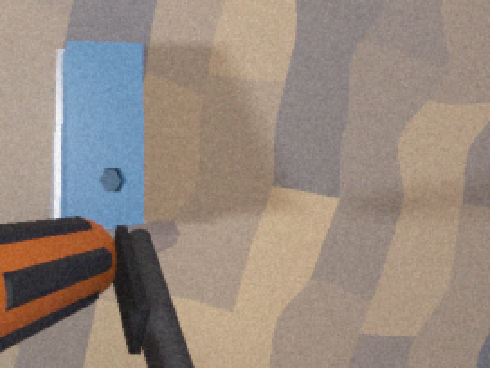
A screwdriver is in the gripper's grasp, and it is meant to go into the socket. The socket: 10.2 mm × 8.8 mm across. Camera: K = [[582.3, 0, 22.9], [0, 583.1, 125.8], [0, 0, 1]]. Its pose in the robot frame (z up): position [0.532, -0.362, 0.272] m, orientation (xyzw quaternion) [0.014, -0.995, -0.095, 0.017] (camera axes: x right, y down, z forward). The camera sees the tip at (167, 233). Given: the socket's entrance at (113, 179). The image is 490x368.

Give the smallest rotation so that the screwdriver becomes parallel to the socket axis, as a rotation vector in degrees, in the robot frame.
[1, -26, -8]

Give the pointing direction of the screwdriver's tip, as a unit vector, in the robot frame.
[-0.46, 0.26, -0.85]

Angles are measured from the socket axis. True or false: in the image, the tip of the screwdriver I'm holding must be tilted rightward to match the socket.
False

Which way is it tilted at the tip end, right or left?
right

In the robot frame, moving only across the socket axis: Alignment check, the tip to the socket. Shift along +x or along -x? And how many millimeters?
+x, 15.6 mm

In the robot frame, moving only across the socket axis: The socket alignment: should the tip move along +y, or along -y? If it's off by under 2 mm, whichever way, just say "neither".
-y

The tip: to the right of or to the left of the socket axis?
Right

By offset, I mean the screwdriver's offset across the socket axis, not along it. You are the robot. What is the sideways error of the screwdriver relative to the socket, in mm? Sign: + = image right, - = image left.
+15.3 mm

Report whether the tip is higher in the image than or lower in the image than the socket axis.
Lower

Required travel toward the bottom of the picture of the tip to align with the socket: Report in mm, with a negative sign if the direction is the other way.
-18.1
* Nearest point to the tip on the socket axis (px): (120, 178)
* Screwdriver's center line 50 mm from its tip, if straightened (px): (224, 245)
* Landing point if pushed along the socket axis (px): (156, 231)
